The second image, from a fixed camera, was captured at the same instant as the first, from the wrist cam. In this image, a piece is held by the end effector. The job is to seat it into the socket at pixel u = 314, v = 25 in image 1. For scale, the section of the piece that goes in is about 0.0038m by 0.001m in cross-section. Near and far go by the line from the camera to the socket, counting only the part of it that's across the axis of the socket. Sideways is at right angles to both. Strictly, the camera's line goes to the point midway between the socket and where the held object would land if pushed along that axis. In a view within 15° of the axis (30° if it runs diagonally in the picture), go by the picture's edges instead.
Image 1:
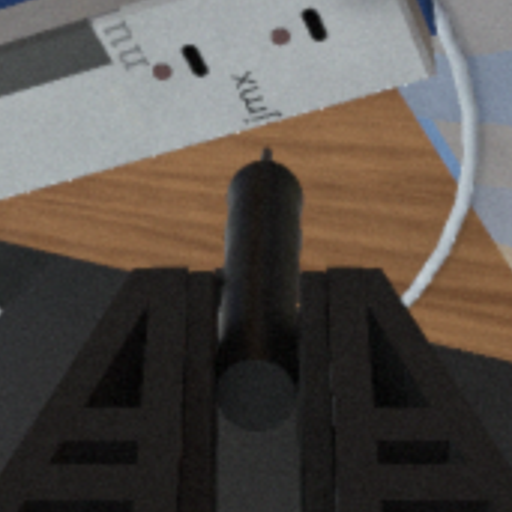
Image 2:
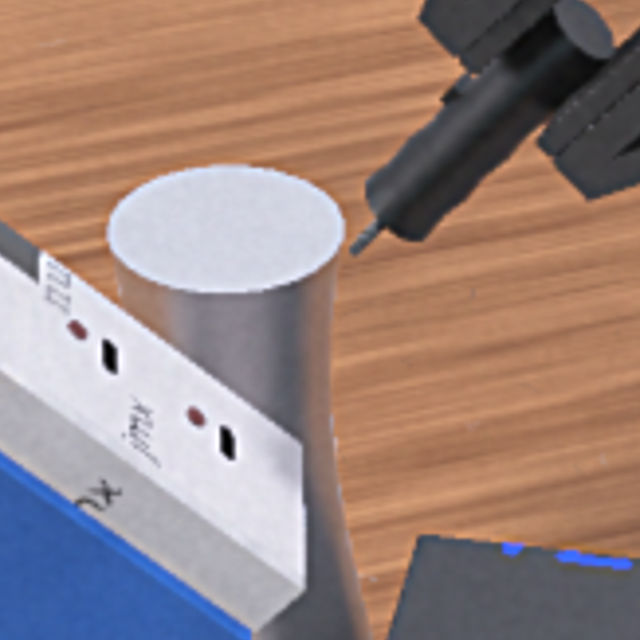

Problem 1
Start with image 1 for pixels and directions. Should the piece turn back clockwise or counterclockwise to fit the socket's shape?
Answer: counterclockwise
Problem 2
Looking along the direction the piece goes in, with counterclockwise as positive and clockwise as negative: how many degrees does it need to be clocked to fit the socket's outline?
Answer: 21°
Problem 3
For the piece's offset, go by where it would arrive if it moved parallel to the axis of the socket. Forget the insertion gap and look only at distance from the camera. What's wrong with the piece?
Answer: Too close to the camera.
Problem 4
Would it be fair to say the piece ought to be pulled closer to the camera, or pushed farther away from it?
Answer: pushed
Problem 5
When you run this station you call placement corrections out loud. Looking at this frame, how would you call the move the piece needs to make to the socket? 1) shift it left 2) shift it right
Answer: 2
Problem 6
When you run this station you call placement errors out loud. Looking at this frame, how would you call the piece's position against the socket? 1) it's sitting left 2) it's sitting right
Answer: 1
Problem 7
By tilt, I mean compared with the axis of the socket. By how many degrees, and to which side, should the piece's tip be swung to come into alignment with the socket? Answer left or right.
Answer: 2 degrees, left
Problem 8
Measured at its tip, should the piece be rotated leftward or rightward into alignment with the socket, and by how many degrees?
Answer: Leftward, 2°
